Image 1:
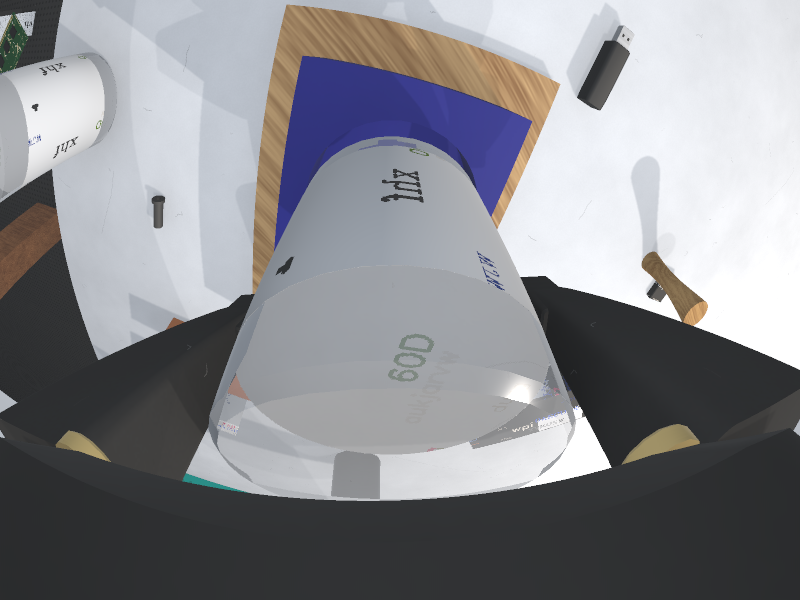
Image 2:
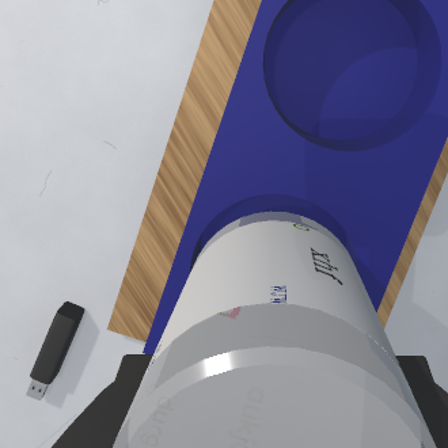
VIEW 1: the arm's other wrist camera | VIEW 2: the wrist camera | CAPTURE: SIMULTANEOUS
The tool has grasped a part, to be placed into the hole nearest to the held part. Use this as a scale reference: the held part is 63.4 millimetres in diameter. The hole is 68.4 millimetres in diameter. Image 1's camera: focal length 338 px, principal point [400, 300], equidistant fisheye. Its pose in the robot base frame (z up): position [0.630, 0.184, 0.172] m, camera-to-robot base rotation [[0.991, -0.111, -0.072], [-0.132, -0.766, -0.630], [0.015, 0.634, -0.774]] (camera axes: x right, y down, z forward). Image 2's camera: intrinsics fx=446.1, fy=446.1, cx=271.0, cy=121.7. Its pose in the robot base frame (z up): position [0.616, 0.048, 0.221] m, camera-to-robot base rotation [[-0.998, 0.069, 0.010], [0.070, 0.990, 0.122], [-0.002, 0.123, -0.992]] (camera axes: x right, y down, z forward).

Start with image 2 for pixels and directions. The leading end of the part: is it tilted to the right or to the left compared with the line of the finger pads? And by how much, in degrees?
0 deg
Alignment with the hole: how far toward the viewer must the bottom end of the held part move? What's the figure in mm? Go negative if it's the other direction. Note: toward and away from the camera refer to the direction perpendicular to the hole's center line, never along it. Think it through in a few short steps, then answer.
Image 2: leading end at [274, 292], hole at [274, 275]
Image 1: leading end at [391, 221], hole at [391, 205]
Let g be the gap along the axis, d the offset away from image 2's camera, and s the offset to the right in image 2
s ≈ 0.0 mm
In image 2 it looks 6.0 mm out along the axis: 0.44 g + 0.9 d = 6.0
In image 1 it looks 5.5 mm out along the axis: 0.4 g - 0.91 d + 0.09 s = 5.5
Solving: g = 13.7 mm, d = 0.0 mm
Final answer: 0.0
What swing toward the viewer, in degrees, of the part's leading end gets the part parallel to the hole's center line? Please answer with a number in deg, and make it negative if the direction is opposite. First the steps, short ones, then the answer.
If it were straight, the part would be seen about 28° from end-on
It's seen about 26° from end-on
Its tail end leans 28 - 26 = 2° toward the viewer, so its leading end points away from the viewer
Final answer: 2
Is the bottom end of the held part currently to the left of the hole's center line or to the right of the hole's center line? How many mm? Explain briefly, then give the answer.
Leading end at [274, 292], hole at [274, 275]
Gap along the axis ≈ 13.7 mm
Pushed straight in, it lands at [274, 275]
Its miss has a component of 0.0 px to the right
Scale that way ≈ 2.47 px/mm
Offset = 0.0 / 2.47 = 0.0 mm
Final answer: 0.0 mm
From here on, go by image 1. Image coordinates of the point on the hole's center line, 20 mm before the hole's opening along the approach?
[390, 228]
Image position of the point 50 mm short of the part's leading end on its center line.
[391, 321]
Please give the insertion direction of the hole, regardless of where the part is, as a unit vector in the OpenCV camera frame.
[-0.01, -0.63, 0.77]
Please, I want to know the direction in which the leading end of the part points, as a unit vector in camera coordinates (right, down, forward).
[-0.02, -0.67, 0.75]
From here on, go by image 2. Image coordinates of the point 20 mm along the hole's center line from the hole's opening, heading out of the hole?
[274, 301]
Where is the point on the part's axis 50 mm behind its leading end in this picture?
[274, 380]
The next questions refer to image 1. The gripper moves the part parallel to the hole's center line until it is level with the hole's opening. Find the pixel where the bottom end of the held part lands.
[391, 205]
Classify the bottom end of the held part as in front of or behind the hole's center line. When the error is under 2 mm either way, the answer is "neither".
neither
